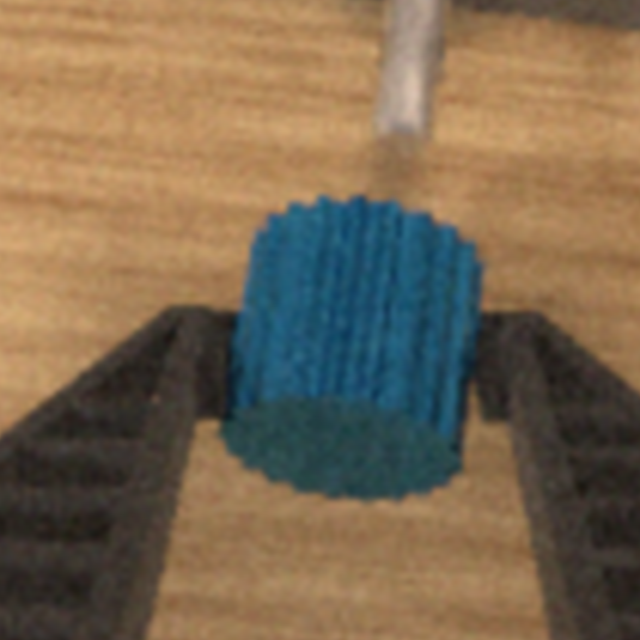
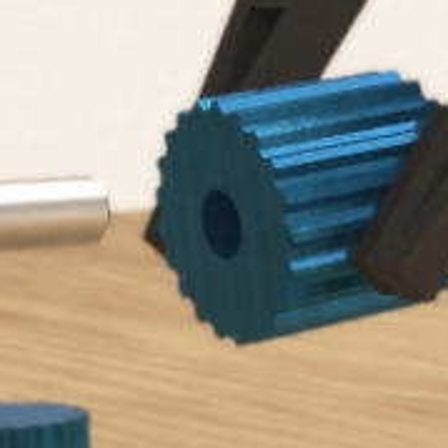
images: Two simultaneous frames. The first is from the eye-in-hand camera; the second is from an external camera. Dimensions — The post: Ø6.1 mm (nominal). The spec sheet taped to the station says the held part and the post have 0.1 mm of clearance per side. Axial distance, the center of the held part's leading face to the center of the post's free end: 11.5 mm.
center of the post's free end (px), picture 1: [400, 143]
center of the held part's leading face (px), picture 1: [367, 260]
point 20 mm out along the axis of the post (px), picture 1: [374, 338]
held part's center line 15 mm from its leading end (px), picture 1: [347, 403]
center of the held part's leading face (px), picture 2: [221, 224]
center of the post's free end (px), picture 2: [96, 209]
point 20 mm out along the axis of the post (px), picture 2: [290, 196]
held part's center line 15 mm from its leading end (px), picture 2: [359, 195]
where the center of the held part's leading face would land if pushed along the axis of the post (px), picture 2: [107, 232]
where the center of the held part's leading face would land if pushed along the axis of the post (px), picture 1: [382, 151]
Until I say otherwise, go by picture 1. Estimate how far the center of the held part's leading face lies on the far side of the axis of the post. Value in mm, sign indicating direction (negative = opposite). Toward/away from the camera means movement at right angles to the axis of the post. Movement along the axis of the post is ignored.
1.9
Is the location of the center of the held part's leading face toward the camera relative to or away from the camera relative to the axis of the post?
away
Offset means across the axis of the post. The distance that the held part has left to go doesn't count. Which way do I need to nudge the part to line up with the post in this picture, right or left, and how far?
Right, 1.5 mm
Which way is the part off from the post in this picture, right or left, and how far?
Left, 1.5 mm
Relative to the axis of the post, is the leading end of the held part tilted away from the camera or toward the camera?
away
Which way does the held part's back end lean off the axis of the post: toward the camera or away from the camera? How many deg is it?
toward, 6.4 deg
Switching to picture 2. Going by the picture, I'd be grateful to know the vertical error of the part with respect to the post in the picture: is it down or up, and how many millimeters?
Down, 2.0 mm
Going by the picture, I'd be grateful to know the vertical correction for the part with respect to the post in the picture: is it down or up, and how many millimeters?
Up, 2.0 mm
